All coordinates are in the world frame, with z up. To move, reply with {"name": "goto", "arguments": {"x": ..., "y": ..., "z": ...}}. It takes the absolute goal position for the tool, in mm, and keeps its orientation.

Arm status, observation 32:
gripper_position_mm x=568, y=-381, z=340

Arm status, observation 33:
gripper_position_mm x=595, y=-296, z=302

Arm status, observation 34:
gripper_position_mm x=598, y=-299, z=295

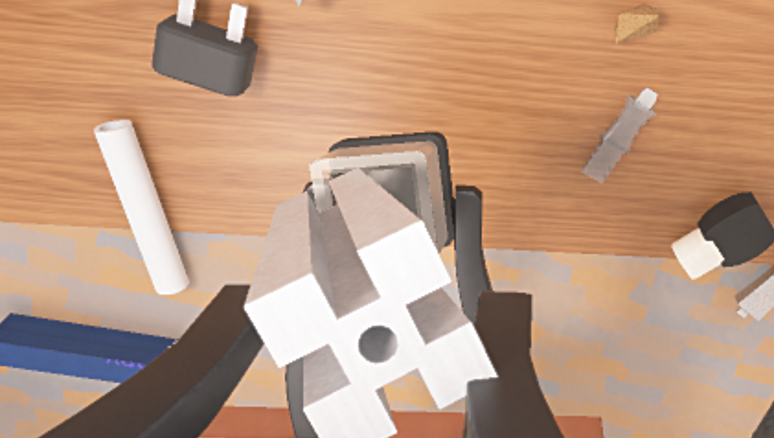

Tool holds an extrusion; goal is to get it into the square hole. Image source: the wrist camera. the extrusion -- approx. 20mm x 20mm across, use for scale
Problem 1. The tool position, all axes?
x=598, y=-299, z=295
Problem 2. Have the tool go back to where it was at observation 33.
{"name": "goto", "arguments": {"x": 595, "y": -296, "z": 302}}
